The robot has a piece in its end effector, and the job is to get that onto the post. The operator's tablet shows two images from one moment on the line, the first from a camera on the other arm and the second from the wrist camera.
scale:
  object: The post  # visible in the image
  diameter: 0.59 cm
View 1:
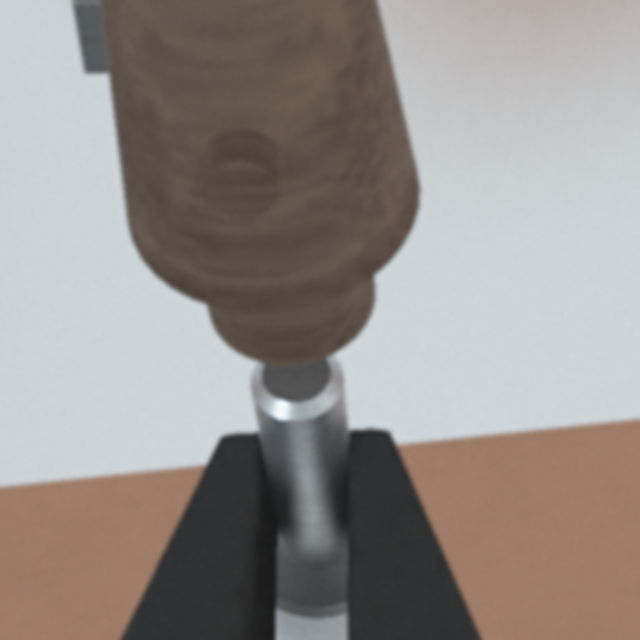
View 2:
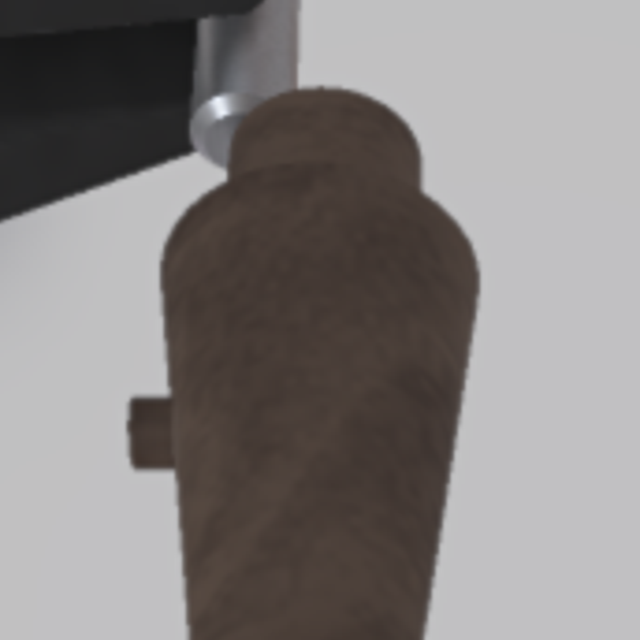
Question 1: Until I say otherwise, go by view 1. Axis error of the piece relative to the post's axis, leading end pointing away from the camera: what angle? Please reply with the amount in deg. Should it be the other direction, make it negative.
0

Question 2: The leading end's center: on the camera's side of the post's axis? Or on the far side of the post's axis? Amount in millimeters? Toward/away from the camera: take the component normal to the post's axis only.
far side, 5 mm

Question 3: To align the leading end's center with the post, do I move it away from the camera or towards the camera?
towards

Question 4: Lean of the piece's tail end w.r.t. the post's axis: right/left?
left

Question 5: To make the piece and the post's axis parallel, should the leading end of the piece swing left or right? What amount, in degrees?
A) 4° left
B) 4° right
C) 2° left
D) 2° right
C
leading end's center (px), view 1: x=292, y=299
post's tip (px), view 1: x=296, y=373
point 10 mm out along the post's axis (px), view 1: x=281, y=271
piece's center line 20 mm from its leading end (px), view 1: x=249, y=59
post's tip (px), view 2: x=242, y=143
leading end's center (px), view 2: x=325, y=159
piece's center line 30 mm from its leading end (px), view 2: x=308, y=588
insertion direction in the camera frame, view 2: [-0.02, -0.81, 0.58]
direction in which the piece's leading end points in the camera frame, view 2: [-0.02, -0.80, 0.60]
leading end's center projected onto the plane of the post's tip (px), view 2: x=326, y=139
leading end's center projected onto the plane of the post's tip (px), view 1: x=294, y=314
